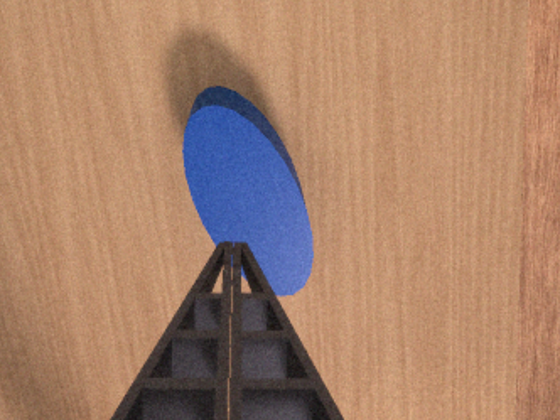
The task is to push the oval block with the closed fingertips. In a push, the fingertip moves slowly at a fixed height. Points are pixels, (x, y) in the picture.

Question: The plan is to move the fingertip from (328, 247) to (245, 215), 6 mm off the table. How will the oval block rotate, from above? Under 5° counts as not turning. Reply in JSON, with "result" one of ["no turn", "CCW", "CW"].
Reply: {"result": "CW"}
